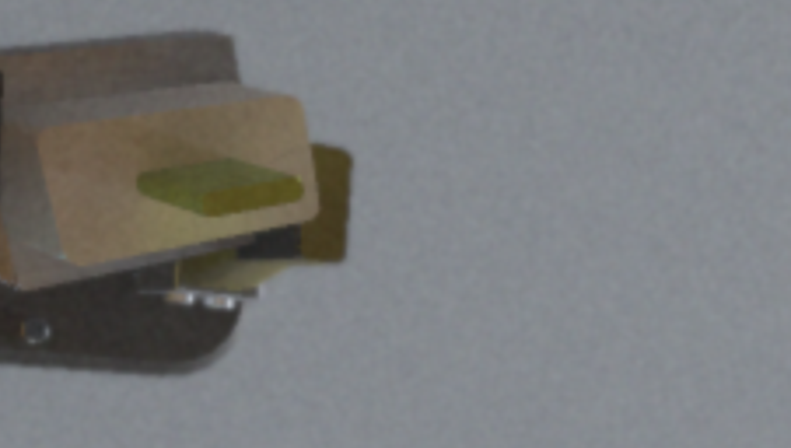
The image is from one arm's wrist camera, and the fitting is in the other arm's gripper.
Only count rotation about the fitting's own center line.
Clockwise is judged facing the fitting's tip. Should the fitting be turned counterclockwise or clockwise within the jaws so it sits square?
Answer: clockwise

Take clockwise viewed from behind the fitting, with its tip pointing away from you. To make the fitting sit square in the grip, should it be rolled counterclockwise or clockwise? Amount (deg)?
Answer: counterclockwise, 20°
